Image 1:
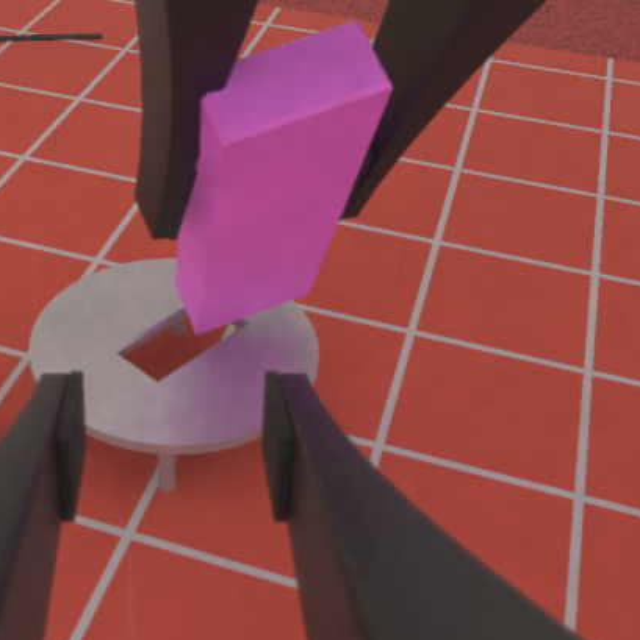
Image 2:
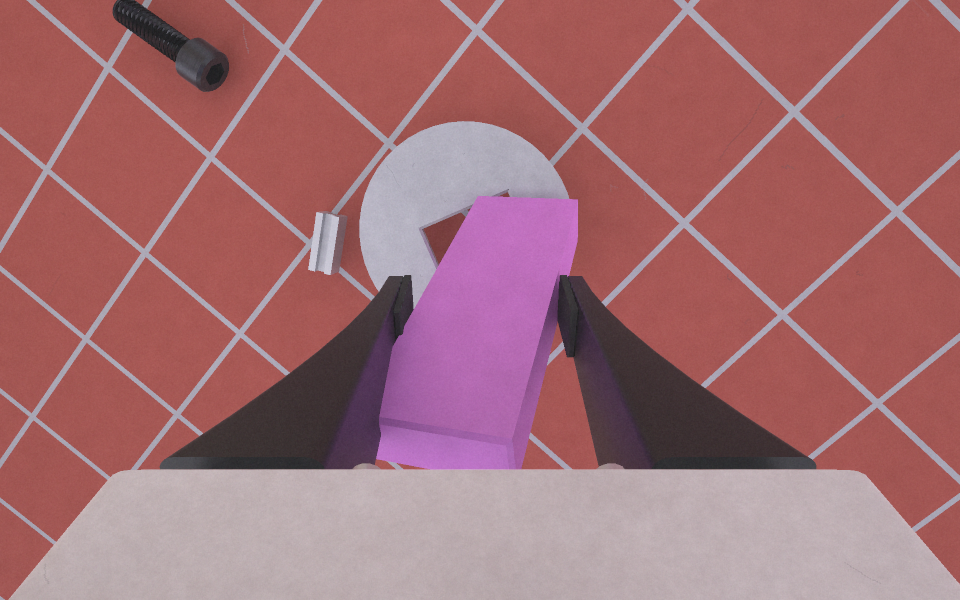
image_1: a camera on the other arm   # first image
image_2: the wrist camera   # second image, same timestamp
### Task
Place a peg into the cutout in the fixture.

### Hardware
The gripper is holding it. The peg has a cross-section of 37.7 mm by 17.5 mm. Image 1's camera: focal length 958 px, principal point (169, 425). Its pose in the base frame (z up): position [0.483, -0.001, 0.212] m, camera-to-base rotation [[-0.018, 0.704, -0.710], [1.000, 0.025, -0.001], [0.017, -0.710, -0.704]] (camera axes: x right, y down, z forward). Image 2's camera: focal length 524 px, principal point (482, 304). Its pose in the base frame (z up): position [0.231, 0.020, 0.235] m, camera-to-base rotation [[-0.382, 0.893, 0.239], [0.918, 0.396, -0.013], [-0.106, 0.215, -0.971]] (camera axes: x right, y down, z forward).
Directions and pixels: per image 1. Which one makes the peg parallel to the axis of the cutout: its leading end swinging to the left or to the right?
Right
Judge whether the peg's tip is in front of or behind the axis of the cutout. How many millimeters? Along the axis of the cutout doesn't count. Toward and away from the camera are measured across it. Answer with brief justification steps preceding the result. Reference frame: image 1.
Leading end at (241, 291), cutout at (182, 336)
Gap along the axis ≈ 6.8 mm
Pushed straight in, it lands at (240, 308)
Its miss has a component of 31.1 px away from the viewer
Scale that way ≈ 2.01 px/mm
Offset = 31.1 / 2.01 = 15.5 mm
Answer: Behind, 15.5 mm
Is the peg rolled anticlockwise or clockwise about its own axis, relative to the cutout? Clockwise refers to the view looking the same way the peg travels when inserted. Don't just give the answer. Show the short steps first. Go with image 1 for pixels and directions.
Across its leading end, its midline runs from (189, 310) to (293, 272)
Matched to the cutout, that would run from (201, 327) to (281, 255)
So it's rolled about 22° clockwise
Answer: Clockwise
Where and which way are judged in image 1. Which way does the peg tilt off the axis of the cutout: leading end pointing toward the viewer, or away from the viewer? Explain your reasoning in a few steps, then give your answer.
If it were straight, the peg would be seen about 53° from end-on
It's seen about 24° from end-on
Its tail end leans 53 - 24 = 29° toward the viewer, so its leading end points away from the viewer
Answer: Away
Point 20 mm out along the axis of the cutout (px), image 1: (183, 283)
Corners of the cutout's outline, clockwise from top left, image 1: (116, 350), (204, 297), (245, 323), (157, 379)
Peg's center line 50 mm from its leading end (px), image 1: (259, 214)
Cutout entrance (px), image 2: (472, 231)
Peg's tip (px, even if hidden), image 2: (528, 216)
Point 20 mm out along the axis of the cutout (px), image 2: (465, 235)
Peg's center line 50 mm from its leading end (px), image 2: (496, 298)
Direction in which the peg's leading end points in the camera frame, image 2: [0.27, -0.63, 0.73]
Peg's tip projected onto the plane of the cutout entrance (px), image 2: (528, 215)
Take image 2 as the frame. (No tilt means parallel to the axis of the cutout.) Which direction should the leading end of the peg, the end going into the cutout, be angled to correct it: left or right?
left
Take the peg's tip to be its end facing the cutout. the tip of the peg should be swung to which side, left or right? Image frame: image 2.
left
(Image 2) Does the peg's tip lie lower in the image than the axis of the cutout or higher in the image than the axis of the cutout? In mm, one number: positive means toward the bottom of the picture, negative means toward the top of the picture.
-6.4
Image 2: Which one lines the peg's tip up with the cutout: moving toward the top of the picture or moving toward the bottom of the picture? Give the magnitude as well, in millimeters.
Down, 6.4 mm
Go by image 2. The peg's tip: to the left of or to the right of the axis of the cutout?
Right
